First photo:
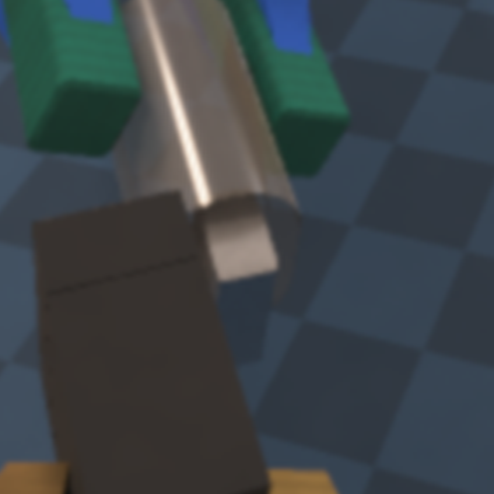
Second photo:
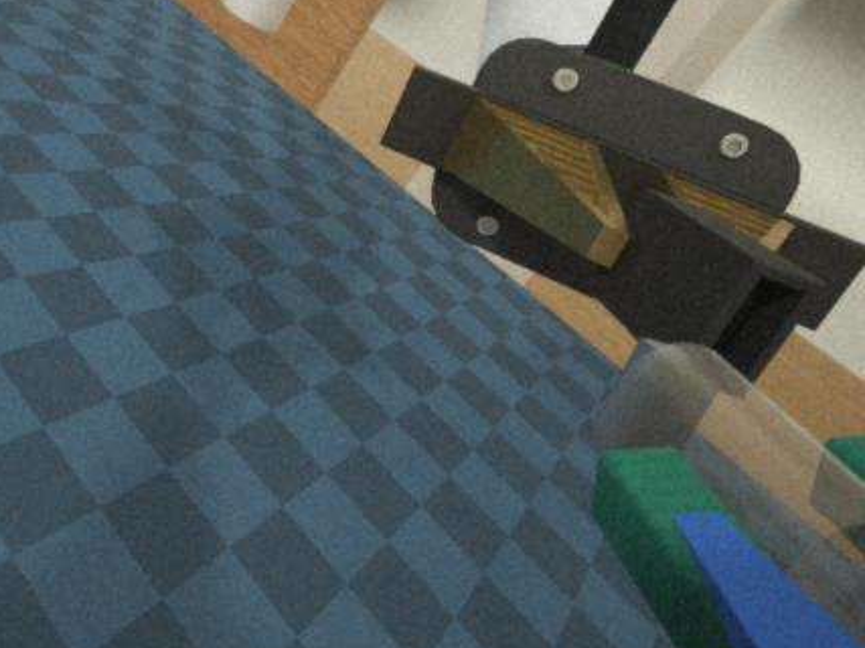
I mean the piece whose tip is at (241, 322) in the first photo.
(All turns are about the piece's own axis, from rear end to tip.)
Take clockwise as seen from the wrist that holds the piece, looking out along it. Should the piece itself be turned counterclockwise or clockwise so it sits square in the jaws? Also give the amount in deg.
counterclockwise, 20°

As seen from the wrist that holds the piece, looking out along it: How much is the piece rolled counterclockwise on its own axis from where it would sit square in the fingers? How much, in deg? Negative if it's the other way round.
-20

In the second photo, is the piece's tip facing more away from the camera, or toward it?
away

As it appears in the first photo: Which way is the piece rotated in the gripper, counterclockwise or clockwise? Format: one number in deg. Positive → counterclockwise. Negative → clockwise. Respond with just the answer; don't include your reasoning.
20

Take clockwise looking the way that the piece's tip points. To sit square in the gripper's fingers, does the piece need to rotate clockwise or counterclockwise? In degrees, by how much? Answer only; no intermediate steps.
counterclockwise, 20°
